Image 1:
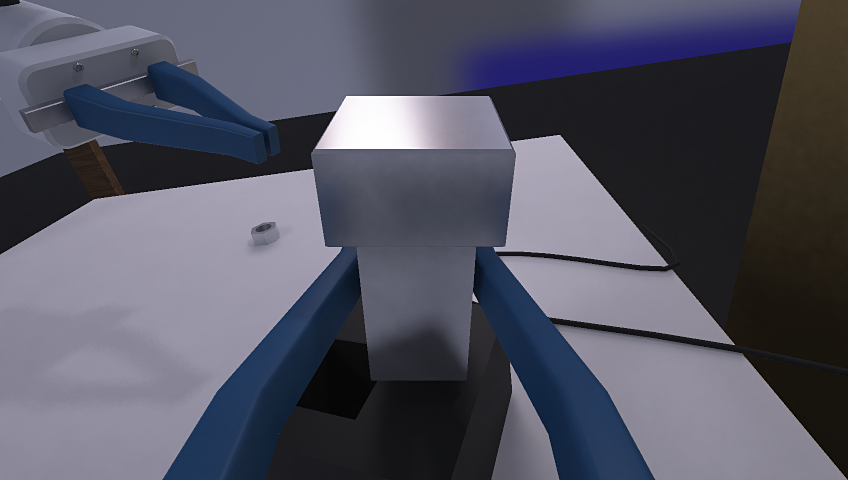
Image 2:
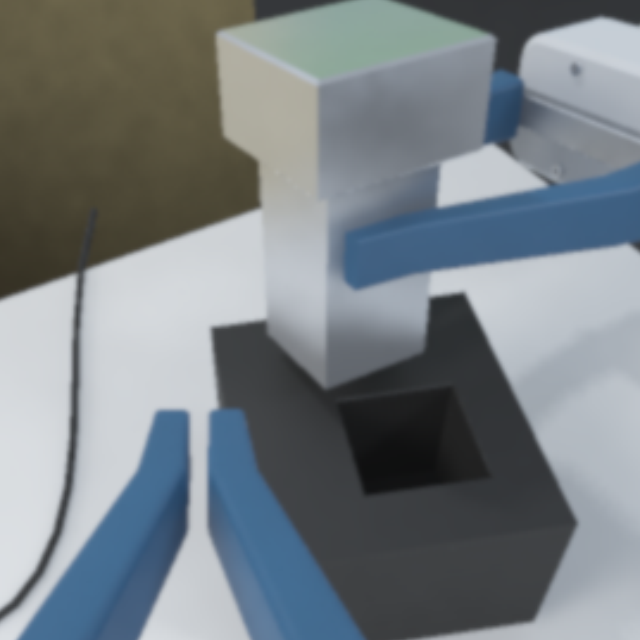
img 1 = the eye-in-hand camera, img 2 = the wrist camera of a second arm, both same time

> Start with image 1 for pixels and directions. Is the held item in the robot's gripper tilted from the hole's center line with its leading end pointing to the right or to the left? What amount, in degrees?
Left, 7 deg
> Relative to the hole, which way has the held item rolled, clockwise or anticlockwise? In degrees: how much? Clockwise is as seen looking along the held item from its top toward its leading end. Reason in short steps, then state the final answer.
Across its leading end, its midline runs from (378, 346) to (460, 346)
Matched to the hole, that would run from (382, 335) to (458, 357)
So it's rolled about 20° anticlockwise
So: Anticlockwise, 20 deg
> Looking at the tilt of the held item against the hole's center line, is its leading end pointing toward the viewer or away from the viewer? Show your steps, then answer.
Leading end at (419, 346)
50 mm back along its center line: (418, 251)
If it were straight, that would be at (398, 248)
The difference has a component of 7.5 px toward the viewer
At about 1.39 px/mm, that's 7.5 / 1.39 = 5.4 mm
Its top leans asin(5.4 / 50) = 6° that way, so its leading end points away from the viewer
So: Away
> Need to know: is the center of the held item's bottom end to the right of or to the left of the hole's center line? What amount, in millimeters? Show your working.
Leading end at (419, 346), hole at (337, 372)
Gap along the axis ≈ 9.4 mm
Pushed straight in, it lands at (423, 361)
Its miss has a component of 85.0 px to the right
Scale that way ≈ 2.29 px/mm
Offset = 85.0 / 2.29 = 37.1 mm
So: Right, 37.1 mm
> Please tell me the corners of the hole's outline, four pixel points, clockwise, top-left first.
(324, 336), (395, 347), (354, 418), (275, 400)
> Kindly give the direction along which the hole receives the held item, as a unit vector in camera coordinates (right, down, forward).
[0.15, 0.87, 0.48]
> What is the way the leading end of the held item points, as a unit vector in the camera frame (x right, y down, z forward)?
[0.00, 0.84, 0.54]
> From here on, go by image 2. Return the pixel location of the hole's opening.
(410, 436)
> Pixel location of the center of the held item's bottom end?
(343, 344)
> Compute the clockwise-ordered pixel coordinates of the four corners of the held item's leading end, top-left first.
(272, 336), (358, 305), (418, 353), (327, 389)
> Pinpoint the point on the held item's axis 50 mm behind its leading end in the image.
(346, 208)
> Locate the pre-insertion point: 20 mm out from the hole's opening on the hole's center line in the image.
(417, 394)
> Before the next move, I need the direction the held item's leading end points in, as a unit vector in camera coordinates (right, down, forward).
[0.08, 0.76, 0.64]
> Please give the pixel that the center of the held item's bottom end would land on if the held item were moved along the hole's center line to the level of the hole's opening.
(342, 364)
